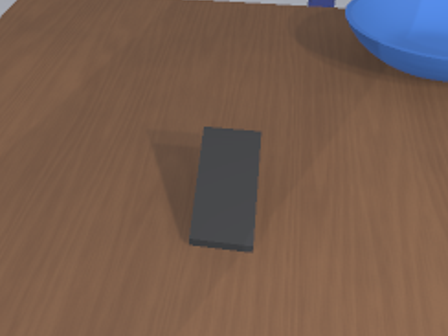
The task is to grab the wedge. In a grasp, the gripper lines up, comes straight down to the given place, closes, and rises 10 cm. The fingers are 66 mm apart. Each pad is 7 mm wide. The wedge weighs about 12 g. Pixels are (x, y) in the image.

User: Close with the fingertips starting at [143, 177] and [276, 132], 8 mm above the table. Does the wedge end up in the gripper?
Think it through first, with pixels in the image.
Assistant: Way in: clear.
The fingers overlap it by 13 mm from their tips.
They only catch its edge, so the first finger pushes it aside.
Answer: No
